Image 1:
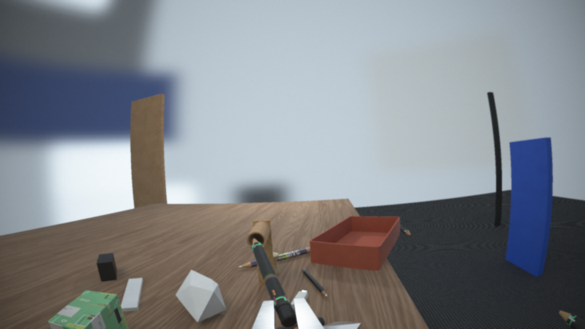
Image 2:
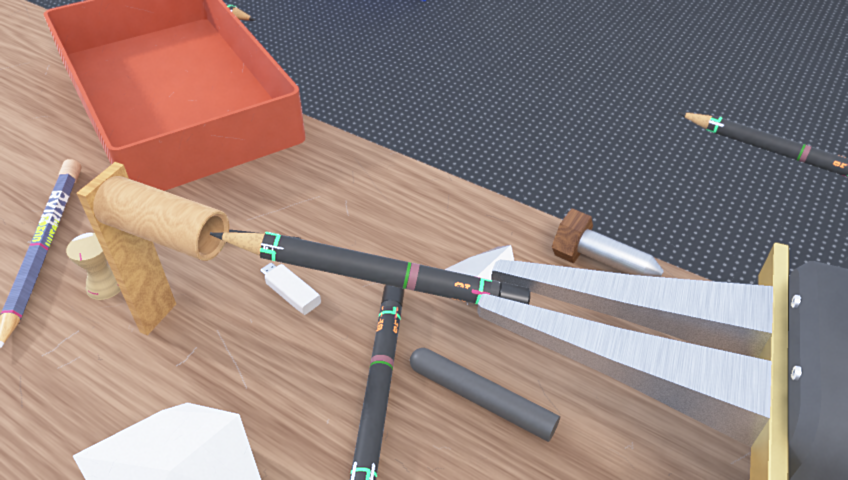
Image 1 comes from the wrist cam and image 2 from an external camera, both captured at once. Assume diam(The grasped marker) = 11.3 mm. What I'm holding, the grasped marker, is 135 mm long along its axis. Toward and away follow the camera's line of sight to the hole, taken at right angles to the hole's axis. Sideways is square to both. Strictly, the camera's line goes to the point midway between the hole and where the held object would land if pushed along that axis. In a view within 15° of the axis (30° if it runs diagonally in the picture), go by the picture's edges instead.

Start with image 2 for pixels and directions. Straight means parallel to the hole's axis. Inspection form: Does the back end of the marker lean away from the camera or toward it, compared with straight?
The back end leans 19° away from the camera.

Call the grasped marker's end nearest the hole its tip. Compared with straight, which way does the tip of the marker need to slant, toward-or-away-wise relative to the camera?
Away from the camera

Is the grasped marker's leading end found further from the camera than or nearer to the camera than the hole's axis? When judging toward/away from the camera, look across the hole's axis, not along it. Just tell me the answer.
nearer

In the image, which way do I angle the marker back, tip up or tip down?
Tip up

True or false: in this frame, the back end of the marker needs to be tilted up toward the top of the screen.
False
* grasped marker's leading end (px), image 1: x=253, y=237
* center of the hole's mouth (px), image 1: x=256, y=241
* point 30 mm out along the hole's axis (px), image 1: x=252, y=249
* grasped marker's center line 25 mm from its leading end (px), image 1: x=257, y=248
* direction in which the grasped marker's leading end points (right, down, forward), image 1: [-0.31, -0.14, 0.94]
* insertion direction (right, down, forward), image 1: [0.00, 0.01, 1.00]
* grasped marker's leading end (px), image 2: x=210, y=233
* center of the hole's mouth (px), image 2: x=213, y=236
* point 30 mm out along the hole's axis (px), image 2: x=273, y=257
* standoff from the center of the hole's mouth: 1.4 mm
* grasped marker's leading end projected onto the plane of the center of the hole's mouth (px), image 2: x=207, y=232
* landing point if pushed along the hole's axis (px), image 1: x=253, y=237

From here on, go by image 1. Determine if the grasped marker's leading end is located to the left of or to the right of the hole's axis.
left

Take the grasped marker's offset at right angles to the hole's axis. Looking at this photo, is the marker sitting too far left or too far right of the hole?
It's sitting too far left.
